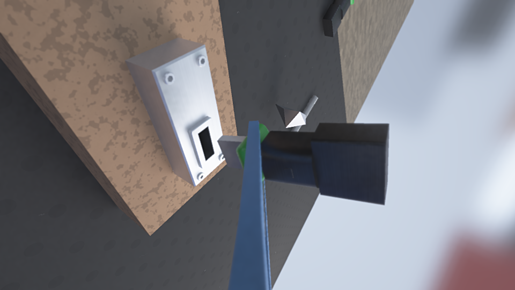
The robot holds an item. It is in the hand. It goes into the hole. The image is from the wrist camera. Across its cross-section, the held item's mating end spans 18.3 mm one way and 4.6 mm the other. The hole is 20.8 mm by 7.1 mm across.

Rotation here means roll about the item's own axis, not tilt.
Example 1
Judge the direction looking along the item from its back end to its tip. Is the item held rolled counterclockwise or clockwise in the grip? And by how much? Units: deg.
3° clockwise
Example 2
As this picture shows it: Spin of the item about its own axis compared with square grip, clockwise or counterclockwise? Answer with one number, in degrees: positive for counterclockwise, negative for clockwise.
-3
